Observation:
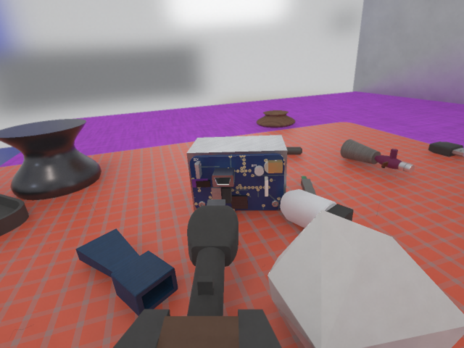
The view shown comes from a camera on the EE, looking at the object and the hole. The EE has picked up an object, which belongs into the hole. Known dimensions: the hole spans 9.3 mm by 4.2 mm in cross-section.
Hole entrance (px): [222, 181]
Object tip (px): [216, 202]
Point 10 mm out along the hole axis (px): [221, 188]
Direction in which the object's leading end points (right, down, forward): [0.00, -0.39, 0.92]
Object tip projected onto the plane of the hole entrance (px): [222, 178]

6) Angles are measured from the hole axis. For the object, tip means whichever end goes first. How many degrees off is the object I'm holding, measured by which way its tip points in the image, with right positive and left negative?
-4.1°

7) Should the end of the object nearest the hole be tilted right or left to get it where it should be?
right

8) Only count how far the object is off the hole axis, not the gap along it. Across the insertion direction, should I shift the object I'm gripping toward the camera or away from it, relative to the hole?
I should shift it away from the camera.

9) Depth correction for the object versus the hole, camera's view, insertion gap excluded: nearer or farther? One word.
farther

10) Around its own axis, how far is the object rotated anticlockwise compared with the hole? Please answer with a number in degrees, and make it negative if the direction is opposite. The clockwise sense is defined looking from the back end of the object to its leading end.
-3.1

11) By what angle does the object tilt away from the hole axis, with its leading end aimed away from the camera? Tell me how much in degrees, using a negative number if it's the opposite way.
1.2

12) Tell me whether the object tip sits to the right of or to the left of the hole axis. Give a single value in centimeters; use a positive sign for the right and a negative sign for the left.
0.0
